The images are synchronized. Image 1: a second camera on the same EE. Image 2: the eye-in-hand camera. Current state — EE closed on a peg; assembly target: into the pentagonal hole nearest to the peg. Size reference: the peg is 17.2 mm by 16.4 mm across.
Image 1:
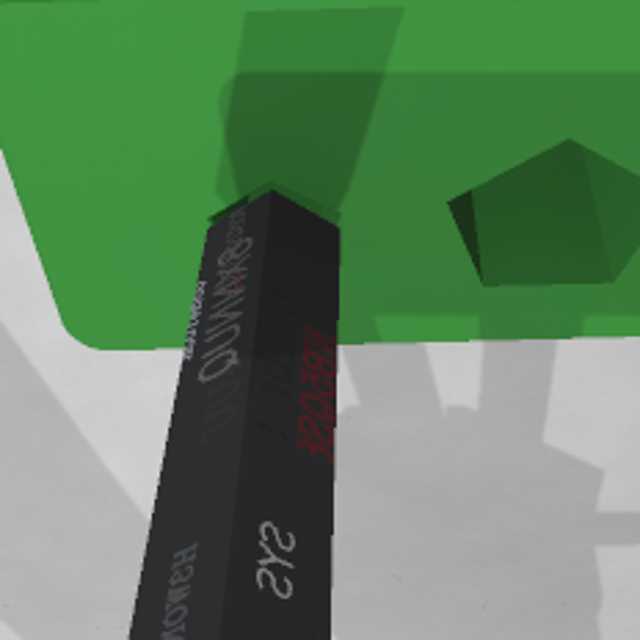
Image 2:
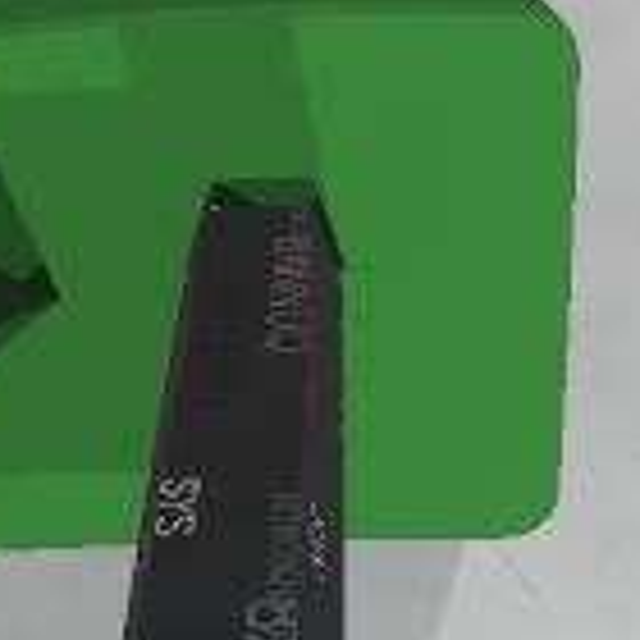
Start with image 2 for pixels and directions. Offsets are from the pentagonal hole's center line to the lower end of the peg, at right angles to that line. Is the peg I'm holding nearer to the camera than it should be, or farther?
It's farther than it should be.

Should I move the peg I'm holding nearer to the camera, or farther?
I should move it nearer.

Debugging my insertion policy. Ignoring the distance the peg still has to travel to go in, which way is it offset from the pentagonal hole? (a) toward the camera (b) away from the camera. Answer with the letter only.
b

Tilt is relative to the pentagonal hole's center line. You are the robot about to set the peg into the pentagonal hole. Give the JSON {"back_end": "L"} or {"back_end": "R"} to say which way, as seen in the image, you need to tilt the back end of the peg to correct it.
{"back_end": "L"}

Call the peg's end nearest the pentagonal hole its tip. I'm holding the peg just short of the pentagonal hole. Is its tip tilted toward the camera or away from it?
Toward the camera.
